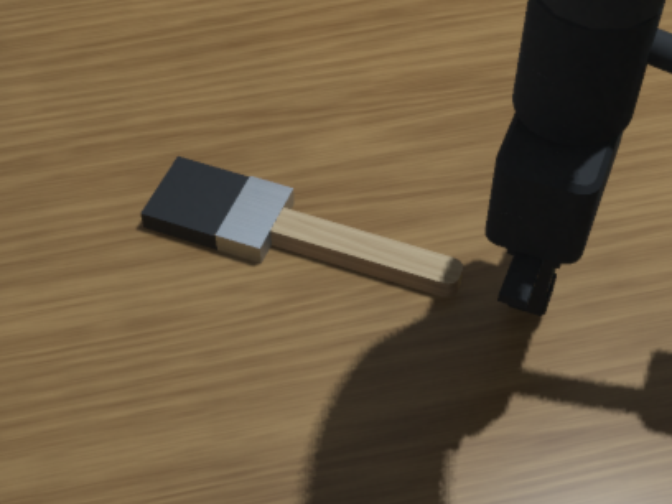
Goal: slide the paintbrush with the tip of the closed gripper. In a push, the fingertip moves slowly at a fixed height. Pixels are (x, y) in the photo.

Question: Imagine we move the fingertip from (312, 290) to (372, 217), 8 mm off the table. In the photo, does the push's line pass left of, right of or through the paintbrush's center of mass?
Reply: Right of it

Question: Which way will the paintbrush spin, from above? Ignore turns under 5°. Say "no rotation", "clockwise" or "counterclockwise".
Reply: counterclockwise
